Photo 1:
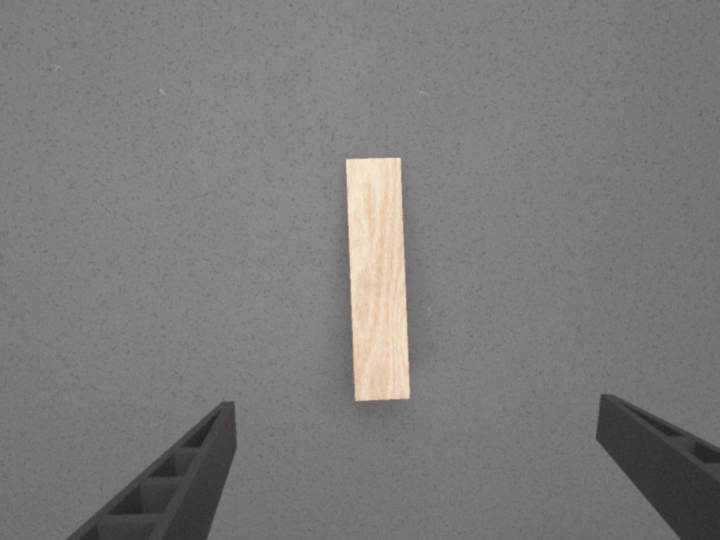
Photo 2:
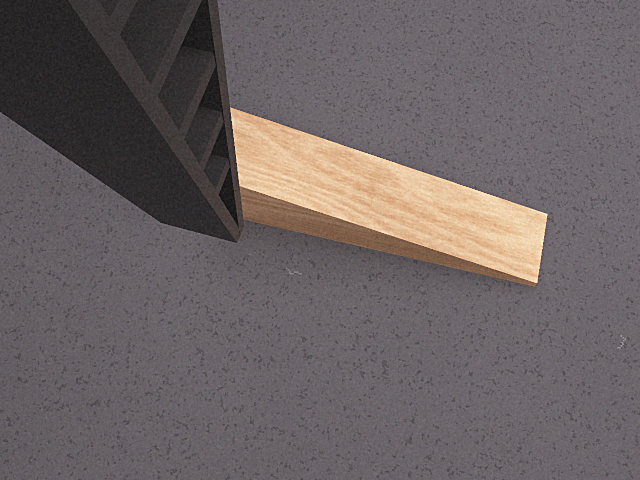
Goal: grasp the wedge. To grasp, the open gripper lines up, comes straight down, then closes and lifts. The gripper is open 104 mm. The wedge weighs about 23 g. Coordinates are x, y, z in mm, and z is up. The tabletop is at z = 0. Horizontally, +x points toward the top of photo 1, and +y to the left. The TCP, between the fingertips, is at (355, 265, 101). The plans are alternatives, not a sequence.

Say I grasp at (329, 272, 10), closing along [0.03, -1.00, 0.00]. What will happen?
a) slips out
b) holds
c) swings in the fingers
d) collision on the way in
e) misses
b

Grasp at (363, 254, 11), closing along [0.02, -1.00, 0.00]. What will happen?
It's held firmly, and lifts cleanly.

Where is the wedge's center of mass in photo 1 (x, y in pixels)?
(377, 305)

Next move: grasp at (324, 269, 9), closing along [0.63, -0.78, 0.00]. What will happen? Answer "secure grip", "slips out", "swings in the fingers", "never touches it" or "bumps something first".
slips out

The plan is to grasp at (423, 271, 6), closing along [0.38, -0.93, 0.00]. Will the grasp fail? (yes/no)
yes

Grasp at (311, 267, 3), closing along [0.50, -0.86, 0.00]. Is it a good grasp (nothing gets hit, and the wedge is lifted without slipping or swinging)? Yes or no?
No

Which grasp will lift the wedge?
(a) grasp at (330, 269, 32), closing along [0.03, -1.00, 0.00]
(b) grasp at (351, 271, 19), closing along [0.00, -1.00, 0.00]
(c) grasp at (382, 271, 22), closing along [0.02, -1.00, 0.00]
(b)

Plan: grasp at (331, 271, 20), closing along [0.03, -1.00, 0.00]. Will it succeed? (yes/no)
yes

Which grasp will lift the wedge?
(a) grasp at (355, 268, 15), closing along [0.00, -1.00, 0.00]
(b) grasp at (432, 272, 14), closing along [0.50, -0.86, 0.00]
(a)

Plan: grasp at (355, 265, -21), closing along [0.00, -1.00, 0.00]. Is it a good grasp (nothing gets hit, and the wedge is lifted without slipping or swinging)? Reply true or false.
false
